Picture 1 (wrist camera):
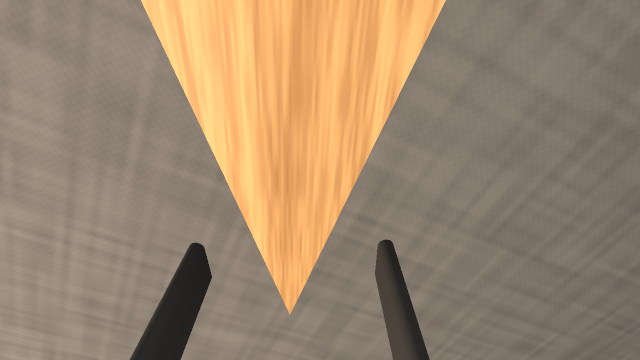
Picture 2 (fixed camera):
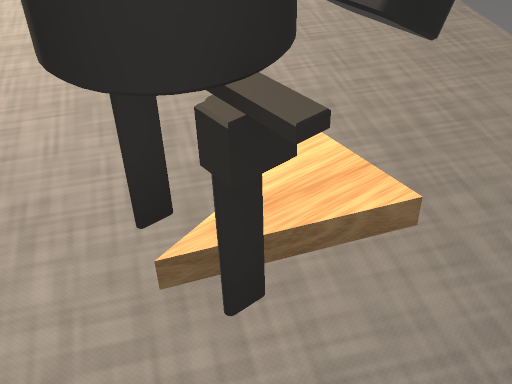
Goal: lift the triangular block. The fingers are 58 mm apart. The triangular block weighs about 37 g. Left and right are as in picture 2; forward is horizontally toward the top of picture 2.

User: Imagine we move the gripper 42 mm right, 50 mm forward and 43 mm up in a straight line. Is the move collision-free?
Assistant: Yes.
